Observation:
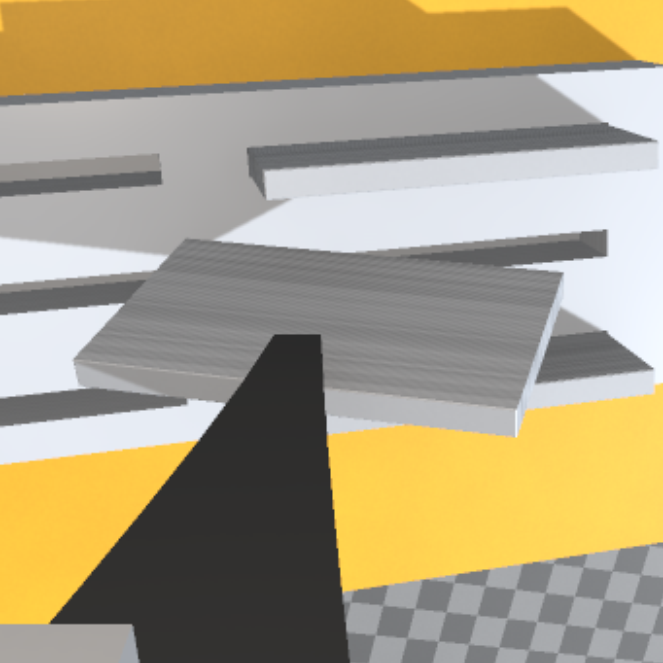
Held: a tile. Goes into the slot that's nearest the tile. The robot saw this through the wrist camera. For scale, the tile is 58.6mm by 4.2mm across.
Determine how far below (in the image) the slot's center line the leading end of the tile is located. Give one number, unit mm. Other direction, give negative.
-3.0

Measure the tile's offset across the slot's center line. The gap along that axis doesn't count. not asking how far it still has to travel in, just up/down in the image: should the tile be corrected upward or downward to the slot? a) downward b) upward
a

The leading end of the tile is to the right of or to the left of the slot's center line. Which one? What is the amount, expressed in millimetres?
Left, 14.2 mm

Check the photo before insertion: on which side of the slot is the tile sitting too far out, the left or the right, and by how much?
The left, 14.2 mm

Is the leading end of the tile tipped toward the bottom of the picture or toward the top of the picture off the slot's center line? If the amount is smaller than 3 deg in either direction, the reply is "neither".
Up

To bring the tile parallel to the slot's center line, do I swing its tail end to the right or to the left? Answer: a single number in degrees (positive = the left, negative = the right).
-27

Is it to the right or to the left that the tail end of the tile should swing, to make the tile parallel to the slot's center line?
Right
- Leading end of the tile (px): [369, 266]
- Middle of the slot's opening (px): [439, 258]
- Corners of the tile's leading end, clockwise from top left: [186, 237], [563, 271], [563, 296], [190, 261]
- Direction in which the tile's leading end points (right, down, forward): [0.22, -0.54, 0.81]
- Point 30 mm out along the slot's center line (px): [488, 304]
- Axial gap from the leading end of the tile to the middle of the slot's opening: 15.0 mm
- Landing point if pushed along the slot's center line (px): [352, 245]
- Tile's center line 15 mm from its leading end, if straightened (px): [389, 290]
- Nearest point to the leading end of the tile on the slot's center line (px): [462, 280]
